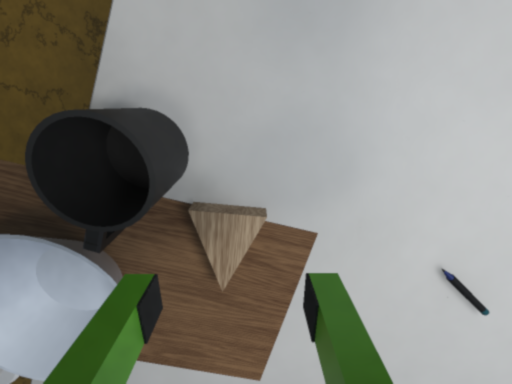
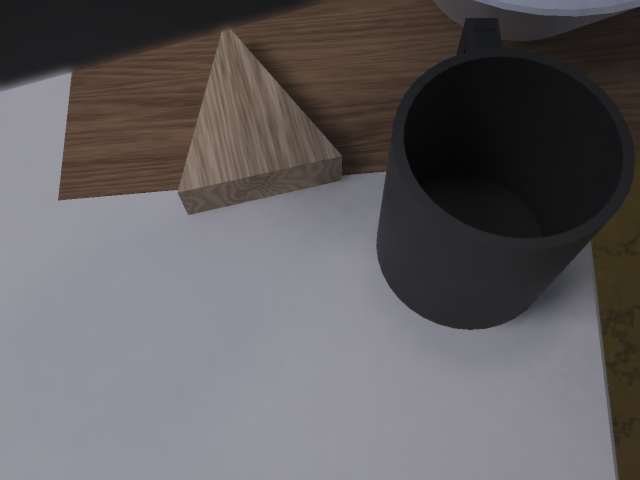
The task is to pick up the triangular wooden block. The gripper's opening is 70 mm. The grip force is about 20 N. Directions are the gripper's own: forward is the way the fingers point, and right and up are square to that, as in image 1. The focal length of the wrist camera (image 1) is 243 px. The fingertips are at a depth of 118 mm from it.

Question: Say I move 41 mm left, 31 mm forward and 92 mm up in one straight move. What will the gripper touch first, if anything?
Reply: Nothing

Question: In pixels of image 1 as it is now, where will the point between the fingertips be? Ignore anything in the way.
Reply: [145, 89]

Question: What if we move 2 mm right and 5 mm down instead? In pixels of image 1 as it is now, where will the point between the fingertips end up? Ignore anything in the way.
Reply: [237, 298]

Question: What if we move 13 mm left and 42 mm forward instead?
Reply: [218, 244]

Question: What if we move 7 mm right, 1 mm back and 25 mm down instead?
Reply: [248, 330]

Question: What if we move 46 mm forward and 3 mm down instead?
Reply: [238, 245]
